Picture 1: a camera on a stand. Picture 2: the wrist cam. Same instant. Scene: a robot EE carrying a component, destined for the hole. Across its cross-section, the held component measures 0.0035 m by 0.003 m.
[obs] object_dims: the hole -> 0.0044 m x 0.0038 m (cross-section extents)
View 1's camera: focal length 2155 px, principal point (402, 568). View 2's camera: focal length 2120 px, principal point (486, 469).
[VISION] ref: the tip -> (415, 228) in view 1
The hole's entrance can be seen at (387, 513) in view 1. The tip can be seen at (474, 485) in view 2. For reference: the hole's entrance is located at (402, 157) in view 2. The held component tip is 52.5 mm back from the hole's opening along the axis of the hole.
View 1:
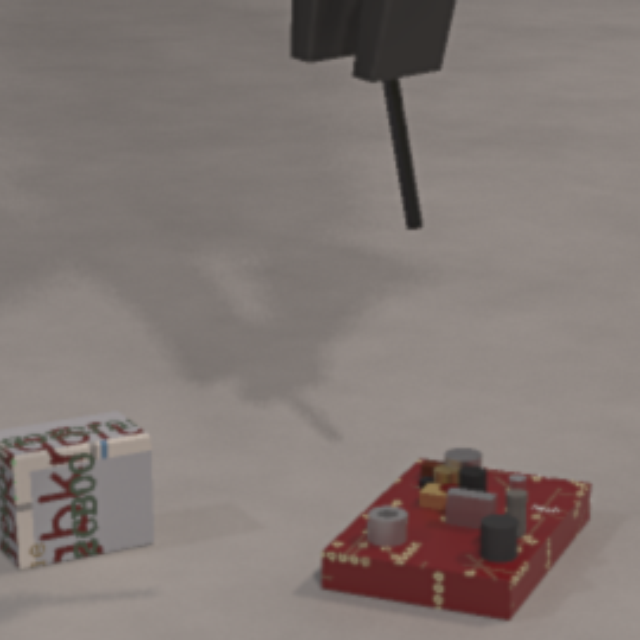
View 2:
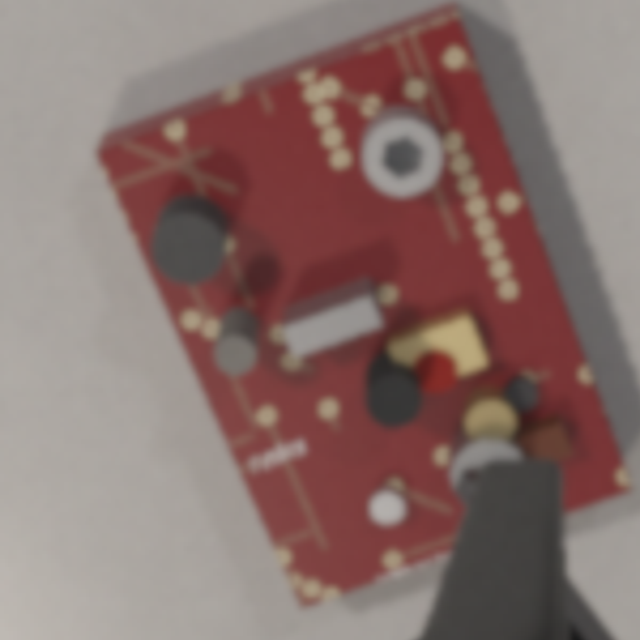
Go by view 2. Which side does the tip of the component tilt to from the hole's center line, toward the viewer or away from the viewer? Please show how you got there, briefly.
Tip at (474, 485)
20 mm back along its center line: (546, 584)
If it were straight, that would be at (492, 606)
The difference has a component of 12.5 px toward the viewer
At about 13.58 px/mm, that's 12.5 / 13.58 = 0.9 mm
Its tail end leans asin(0.9 / 20) = 3° that way, so its tip points away from the viewer
Answer: Away

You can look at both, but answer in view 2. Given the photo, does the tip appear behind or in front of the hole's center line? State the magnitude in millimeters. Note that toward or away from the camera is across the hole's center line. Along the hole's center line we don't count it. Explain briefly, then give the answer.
View 2: tip at (474, 485), hole at (402, 157)
View 1: tip at (415, 228), hole at (387, 513)
Let g be the gap along the axis, d the offset away from view 2's camera, and s the offset to the right in view 2
s ≈ 2.4 mm
In view 2 it looks 24.5 mm out along the axis: 0.26 g + 0.97 d - 0.02 s = 24.5
In view 1 it looks 52.7 mm out along the axis: 0.93 g + 0.31 d + 0.21 s = 52.7
Solving: g = 52.4 mm, d = 11.3 mm
Answer: Behind, 11.3 mm

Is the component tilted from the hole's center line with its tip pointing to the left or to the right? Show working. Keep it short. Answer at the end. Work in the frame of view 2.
Tip at (474, 485)
20 mm back along its center line: (546, 584)
If it were straight, that would be at (492, 606)
The difference has a component of 56.0 px to the right
At about 15.2 px/mm, that's 56.0 / 15.2 = 3.7 mm
Its tail end leans asin(3.7 / 20) = 11° that way, so its tip points to the left
Answer: Left

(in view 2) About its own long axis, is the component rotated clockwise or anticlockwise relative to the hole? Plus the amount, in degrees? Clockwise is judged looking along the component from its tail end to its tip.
Unclear from this view: probably between 24 degrees clockwise and 4 degrees anticlockwise. I'd look again from closer, or from another side.
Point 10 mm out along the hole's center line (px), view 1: (388, 464)
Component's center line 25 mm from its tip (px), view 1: (392, 92)
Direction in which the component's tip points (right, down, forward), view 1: [0.16, 0.93, 0.34]
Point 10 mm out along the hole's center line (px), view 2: (405, 186)
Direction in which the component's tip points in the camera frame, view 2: [-0.24, -0.32, 0.92]
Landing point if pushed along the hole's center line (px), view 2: (442, 268)
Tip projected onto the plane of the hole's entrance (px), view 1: (410, 493)
